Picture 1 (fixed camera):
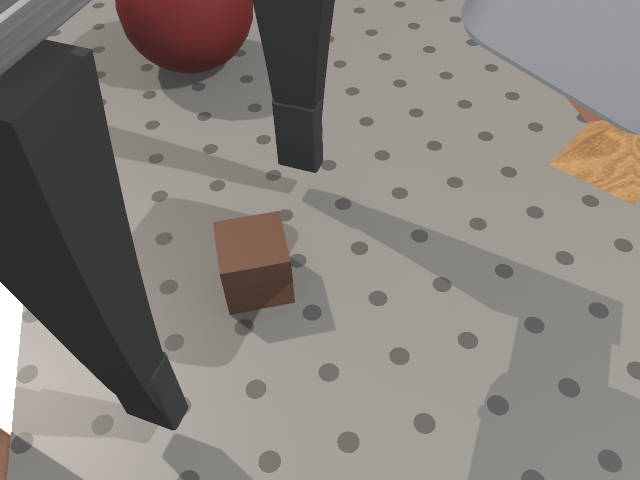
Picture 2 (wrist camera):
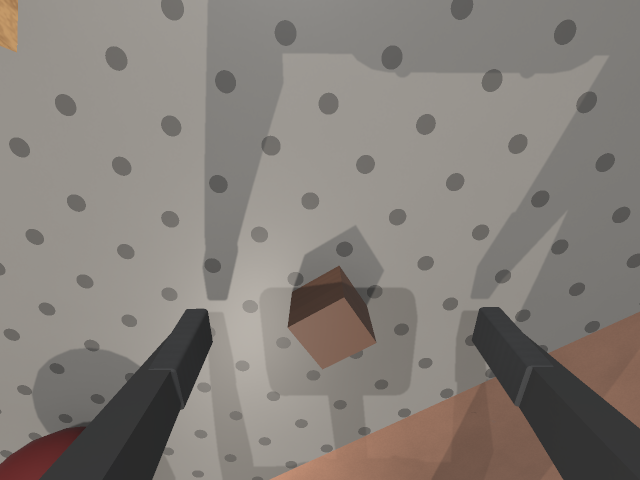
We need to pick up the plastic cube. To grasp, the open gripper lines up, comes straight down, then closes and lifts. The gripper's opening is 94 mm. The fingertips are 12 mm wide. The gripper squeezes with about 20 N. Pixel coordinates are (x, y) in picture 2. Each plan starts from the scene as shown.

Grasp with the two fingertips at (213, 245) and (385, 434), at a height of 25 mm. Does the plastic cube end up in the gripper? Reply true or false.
false

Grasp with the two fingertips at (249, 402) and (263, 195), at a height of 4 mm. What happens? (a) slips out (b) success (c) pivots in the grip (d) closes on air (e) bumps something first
d

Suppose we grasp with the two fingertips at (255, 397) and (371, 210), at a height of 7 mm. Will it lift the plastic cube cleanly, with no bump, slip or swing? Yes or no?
Yes

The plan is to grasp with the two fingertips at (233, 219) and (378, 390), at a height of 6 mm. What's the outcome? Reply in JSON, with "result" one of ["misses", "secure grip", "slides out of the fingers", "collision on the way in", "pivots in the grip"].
{"result": "secure grip"}

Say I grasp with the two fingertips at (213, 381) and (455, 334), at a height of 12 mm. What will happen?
A finger catches its edge, and pushes it aside.

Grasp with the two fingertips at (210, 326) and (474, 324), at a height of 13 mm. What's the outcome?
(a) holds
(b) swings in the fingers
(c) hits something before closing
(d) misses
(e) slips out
a

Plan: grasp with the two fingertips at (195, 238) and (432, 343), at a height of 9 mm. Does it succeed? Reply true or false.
true

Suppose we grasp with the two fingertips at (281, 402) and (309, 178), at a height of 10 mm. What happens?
It slips out as the fingers close.

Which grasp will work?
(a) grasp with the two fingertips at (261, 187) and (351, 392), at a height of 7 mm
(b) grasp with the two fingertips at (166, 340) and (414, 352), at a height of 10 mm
(a)

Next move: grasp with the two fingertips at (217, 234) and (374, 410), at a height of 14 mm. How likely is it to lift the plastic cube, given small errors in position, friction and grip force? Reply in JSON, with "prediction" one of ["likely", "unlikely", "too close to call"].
{"prediction": "likely"}
